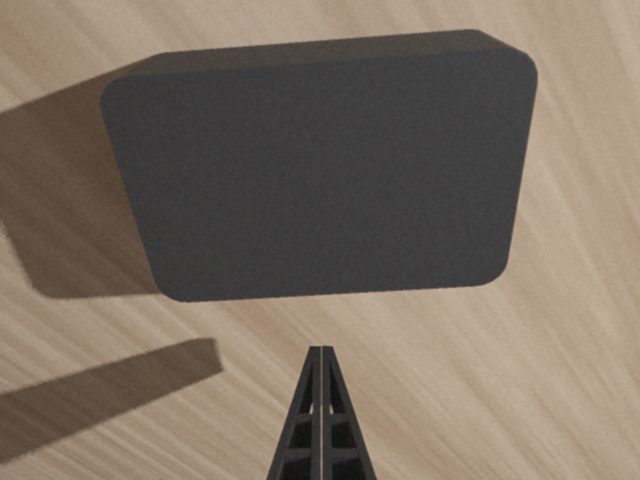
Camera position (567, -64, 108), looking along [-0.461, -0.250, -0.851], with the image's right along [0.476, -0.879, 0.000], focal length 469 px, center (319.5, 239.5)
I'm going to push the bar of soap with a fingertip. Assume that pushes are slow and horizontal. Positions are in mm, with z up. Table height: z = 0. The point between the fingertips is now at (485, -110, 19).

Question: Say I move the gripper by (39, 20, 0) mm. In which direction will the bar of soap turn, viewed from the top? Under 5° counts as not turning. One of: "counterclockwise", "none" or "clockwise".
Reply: none
